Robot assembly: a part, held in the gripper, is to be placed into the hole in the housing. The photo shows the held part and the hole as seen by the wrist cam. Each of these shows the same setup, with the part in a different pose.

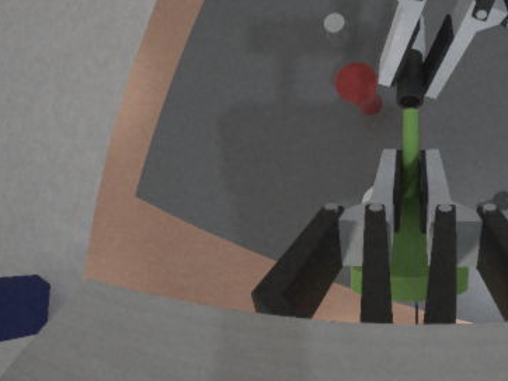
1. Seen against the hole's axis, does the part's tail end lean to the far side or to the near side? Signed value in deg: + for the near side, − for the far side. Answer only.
-24
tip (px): (410, 110)
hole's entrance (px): (409, 101)

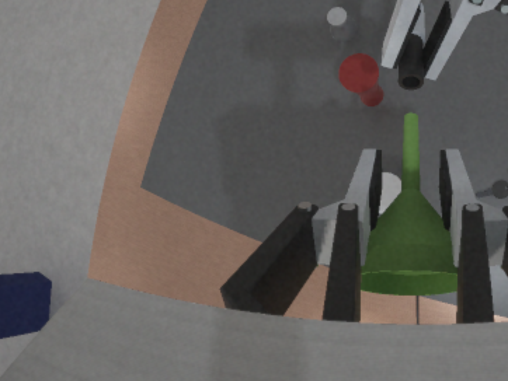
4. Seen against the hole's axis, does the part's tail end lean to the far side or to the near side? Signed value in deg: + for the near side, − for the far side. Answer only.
0
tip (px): (411, 116)
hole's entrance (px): (411, 82)
